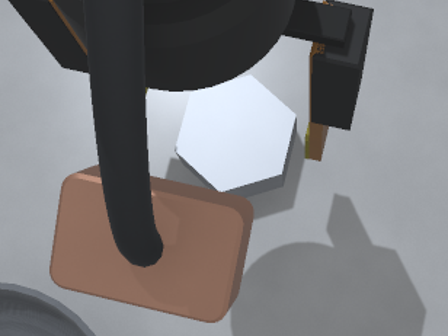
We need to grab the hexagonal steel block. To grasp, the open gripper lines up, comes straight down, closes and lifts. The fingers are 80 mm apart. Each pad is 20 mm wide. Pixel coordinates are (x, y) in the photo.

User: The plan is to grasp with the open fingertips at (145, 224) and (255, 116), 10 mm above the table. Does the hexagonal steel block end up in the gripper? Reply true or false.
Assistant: false
